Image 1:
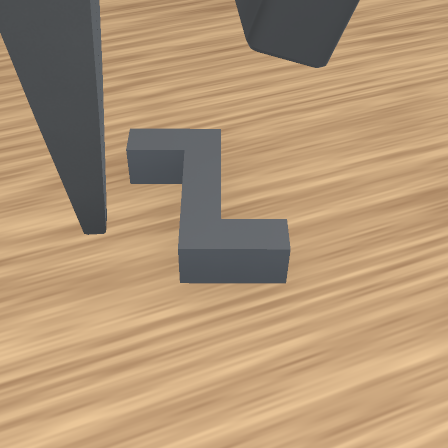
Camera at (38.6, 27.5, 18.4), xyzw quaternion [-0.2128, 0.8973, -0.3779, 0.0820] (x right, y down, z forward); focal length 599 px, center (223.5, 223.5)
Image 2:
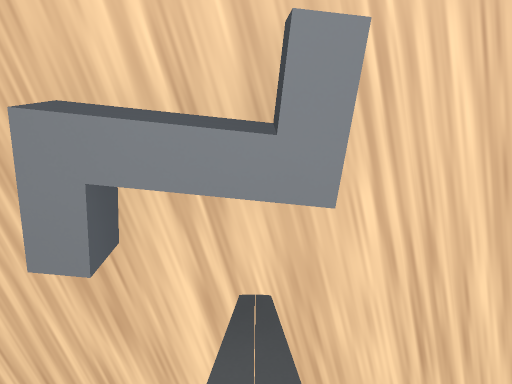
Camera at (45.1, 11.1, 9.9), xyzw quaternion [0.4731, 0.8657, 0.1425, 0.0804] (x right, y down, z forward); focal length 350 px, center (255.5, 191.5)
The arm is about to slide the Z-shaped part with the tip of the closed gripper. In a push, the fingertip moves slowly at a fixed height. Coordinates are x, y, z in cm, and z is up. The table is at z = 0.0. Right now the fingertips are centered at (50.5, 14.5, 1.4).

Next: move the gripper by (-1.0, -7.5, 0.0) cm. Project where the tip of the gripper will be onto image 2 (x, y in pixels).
(16, 134)

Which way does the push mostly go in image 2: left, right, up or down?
left

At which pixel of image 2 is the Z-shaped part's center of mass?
(186, 150)

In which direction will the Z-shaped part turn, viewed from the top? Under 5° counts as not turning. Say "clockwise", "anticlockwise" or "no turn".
clockwise
